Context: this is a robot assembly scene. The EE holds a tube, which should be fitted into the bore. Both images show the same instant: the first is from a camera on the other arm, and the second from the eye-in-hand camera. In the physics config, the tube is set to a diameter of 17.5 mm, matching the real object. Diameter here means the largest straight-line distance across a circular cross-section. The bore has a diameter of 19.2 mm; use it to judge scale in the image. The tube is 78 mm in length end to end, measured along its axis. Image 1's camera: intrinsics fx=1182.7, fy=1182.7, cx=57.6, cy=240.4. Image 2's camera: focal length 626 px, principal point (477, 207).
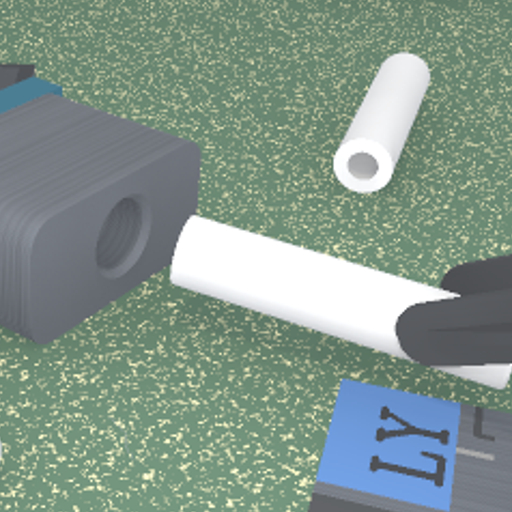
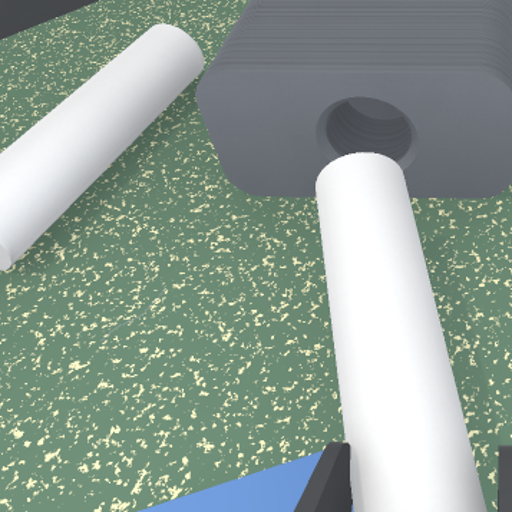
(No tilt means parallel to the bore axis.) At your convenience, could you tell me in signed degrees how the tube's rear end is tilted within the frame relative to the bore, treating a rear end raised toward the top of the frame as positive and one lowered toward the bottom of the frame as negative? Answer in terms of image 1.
+5°
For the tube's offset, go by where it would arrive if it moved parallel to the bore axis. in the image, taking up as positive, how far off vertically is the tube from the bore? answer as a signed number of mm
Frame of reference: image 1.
+2.5 mm
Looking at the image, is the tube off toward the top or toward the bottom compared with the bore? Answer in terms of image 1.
It's off toward the top of the image.
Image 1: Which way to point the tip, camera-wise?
Away from the camera.
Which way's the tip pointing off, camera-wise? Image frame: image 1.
Toward the camera.
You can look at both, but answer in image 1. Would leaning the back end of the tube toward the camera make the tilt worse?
No
